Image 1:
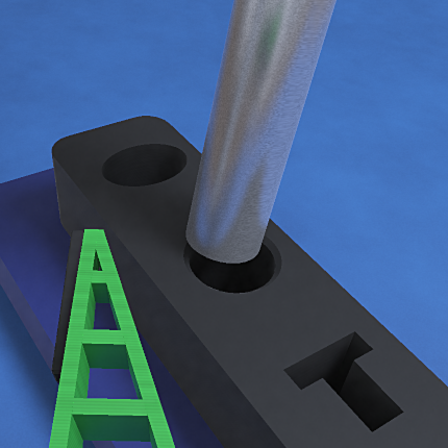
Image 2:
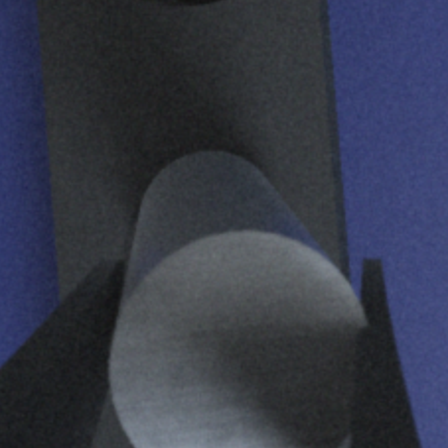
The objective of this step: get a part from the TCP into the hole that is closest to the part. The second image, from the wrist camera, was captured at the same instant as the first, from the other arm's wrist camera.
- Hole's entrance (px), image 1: (232, 257)
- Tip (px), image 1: (223, 239)
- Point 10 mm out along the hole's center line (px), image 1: (235, 236)
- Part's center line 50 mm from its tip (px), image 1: (255, 111)
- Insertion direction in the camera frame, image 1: [-0.07, 0.68, 0.73]
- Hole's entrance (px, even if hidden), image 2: (212, 254)
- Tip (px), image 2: (209, 220)
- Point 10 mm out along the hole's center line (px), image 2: (205, 265)
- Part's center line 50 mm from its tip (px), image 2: (218, 258)
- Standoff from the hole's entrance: 0.0025 m
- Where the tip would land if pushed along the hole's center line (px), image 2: (211, 218)
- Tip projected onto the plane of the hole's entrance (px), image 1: (222, 244)

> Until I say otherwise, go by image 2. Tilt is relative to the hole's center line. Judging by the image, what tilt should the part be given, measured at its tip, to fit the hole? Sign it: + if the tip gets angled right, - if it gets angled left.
9.4°

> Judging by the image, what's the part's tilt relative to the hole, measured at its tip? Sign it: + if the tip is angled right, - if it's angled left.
-9.4°

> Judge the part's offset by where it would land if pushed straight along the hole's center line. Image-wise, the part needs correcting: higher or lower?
Lower

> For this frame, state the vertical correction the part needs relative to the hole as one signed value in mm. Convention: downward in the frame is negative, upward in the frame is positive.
-7.3 mm

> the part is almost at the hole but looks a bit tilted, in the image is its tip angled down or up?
its tip is angled down.

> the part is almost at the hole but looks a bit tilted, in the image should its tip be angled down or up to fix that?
its tip should be angled up.

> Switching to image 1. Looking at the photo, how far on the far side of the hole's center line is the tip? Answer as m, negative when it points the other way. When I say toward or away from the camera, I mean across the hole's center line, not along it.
0.0058

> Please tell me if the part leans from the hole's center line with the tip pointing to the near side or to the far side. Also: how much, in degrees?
Near side, 8.2 degrees

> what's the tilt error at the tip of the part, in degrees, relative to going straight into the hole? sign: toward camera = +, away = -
+8.2°

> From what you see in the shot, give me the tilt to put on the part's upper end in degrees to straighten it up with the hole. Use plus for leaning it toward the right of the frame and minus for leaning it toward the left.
-5.7°

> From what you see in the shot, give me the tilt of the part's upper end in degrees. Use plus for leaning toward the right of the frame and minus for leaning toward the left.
5.7°
